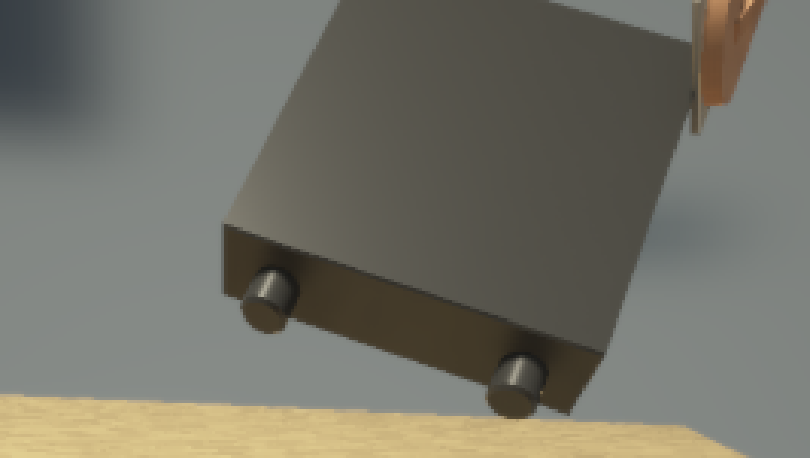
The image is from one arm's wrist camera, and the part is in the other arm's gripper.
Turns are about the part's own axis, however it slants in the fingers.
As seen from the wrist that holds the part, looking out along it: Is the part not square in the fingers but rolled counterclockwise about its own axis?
Yes
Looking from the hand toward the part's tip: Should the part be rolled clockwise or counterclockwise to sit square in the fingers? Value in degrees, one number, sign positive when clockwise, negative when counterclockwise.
+25
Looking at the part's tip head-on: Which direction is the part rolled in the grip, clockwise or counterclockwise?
Clockwise
